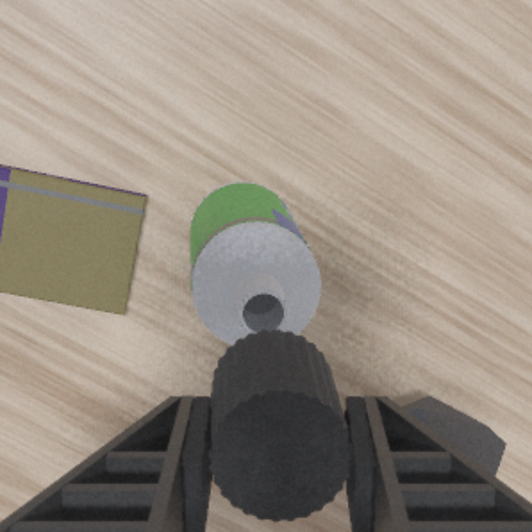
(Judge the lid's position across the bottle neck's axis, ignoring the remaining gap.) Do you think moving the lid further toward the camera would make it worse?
Yes
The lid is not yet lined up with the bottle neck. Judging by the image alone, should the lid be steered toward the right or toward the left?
Toward the right
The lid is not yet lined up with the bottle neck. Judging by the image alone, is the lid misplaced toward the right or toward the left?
Toward the left
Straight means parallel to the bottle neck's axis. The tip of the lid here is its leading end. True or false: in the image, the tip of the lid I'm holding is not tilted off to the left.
True
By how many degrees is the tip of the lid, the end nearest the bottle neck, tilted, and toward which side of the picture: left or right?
2° to the right
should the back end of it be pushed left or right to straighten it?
right
